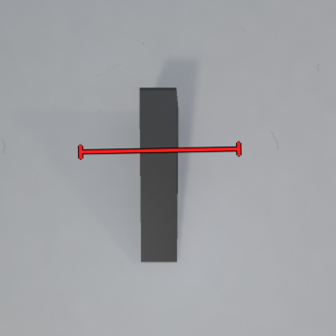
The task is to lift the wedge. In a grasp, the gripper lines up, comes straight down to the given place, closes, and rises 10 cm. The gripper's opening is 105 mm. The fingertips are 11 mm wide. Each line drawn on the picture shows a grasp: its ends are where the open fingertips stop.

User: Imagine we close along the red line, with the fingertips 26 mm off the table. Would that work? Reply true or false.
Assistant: true
